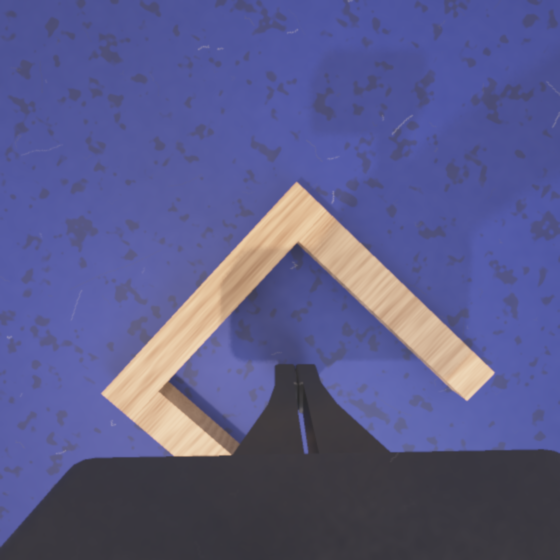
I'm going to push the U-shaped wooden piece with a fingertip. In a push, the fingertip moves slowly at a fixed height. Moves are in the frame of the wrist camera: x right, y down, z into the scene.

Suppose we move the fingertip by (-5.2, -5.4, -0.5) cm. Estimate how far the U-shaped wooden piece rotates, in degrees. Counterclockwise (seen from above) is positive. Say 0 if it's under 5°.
0

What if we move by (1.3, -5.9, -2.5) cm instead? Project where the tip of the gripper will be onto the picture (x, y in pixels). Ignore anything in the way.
(331, 254)

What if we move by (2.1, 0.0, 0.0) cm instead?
(337, 377)

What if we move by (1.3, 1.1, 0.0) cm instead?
(321, 399)

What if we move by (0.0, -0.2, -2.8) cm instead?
(298, 396)
